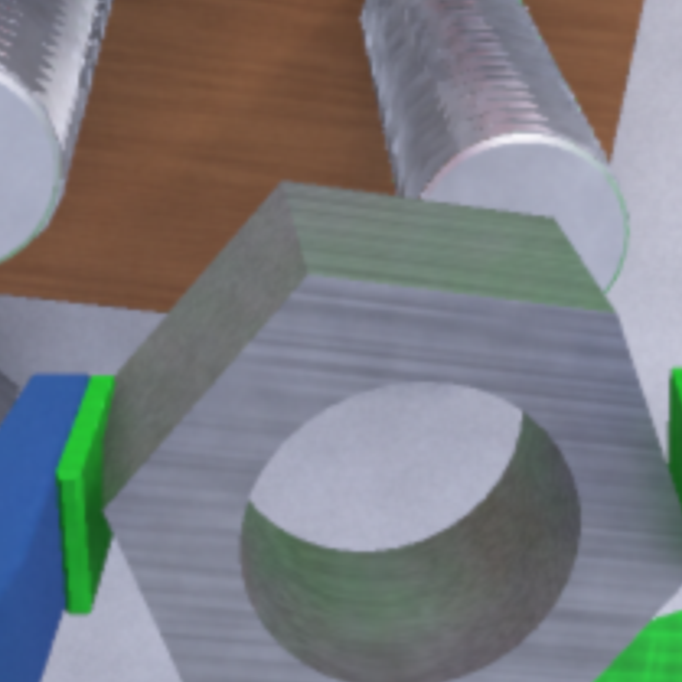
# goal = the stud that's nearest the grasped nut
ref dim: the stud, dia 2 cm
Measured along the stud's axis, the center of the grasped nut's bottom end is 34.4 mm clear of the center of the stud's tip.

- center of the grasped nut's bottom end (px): [374, 416]
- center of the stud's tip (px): [521, 240]
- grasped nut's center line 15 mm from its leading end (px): [407, 523]
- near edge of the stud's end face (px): [499, 145]
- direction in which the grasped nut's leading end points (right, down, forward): [-0.17, -0.32, 0.93]
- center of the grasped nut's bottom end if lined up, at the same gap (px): [588, 426]
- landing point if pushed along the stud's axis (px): [349, 230]
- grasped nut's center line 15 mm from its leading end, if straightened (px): [390, 530]
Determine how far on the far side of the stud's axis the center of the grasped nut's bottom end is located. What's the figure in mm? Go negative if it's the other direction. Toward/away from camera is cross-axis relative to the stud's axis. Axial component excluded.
-5
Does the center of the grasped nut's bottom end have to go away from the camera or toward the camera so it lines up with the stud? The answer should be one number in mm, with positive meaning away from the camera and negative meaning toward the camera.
5
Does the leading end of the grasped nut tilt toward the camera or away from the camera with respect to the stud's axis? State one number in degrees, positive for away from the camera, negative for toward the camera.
0.4
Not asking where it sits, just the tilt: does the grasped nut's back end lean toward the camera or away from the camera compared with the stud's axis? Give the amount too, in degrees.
toward, 0.4°
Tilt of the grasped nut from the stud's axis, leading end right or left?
left
